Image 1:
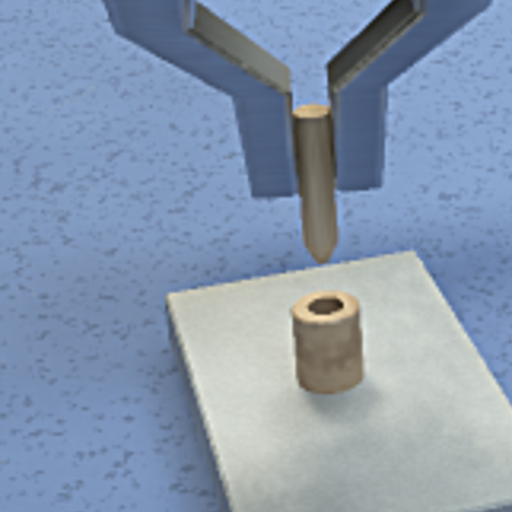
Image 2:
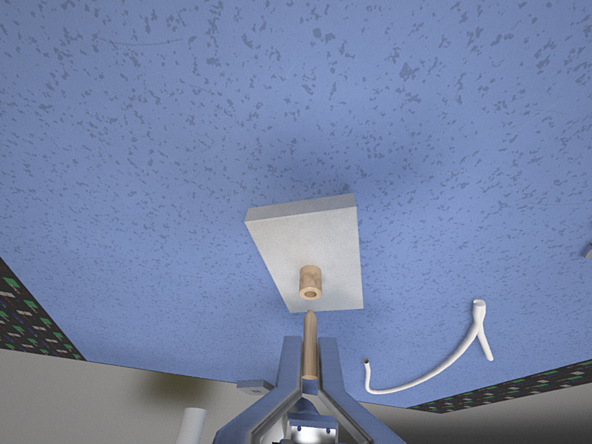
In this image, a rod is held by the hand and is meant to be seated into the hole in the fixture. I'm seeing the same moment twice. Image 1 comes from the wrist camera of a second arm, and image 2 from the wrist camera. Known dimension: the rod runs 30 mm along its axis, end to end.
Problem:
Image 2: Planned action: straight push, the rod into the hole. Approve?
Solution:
Yes. It's lined up and straight, so guide it straight in.
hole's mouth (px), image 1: (325, 305)
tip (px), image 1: (322, 260)
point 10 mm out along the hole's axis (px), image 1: (322, 257)
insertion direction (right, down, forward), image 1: [0.03, 0.94, 0.33]
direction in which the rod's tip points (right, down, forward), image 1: [0.03, 0.94, 0.33]
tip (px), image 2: (310, 310)
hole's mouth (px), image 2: (310, 294)
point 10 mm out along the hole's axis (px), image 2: (310, 311)
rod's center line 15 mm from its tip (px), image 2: (310, 341)
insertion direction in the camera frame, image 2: [0.05, -0.68, 0.73]
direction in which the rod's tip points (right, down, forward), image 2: [0.05, -0.68, 0.73]
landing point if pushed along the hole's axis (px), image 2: (310, 294)
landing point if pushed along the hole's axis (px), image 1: (325, 305)
